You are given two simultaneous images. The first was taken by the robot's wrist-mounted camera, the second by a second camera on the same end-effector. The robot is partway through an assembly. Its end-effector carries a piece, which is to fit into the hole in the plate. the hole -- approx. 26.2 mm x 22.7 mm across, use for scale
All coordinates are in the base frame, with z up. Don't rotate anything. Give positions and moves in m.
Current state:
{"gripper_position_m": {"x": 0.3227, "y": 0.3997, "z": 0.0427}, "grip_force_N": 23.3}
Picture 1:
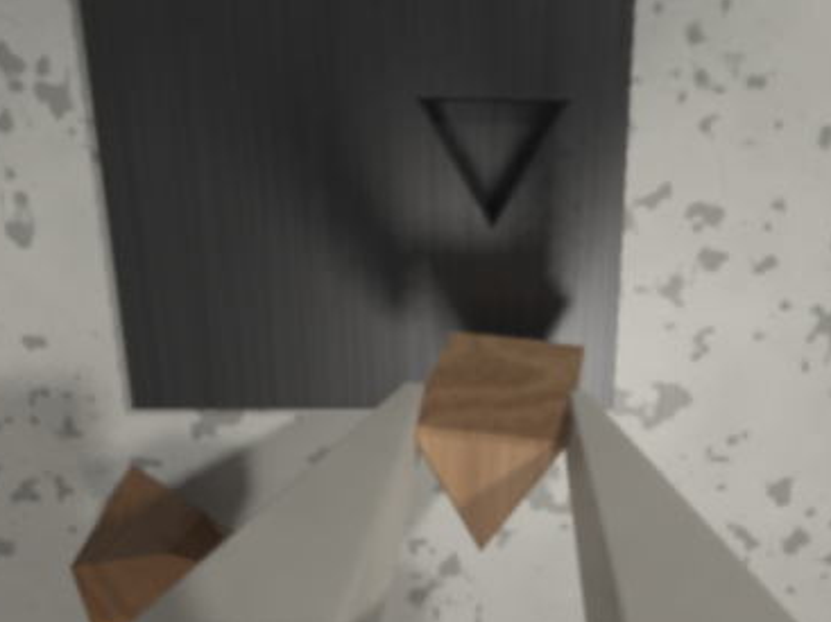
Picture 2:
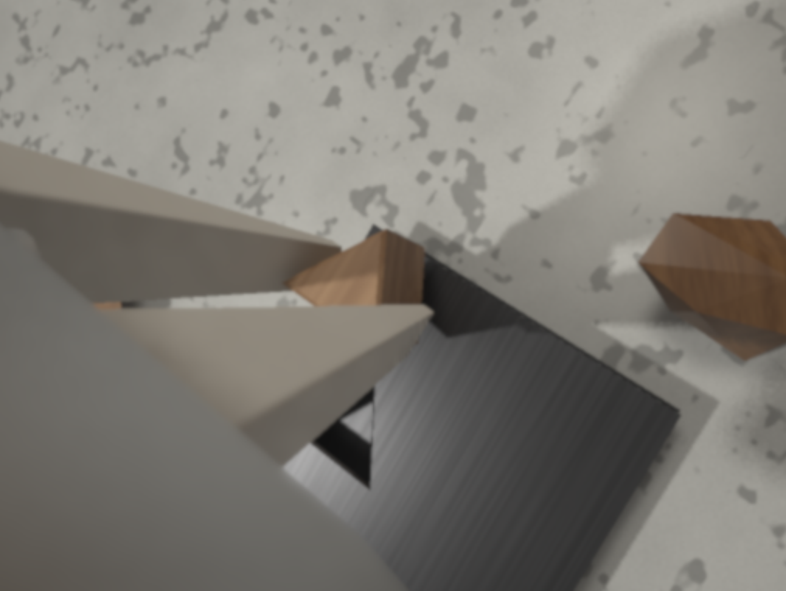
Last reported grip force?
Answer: 23.3 N
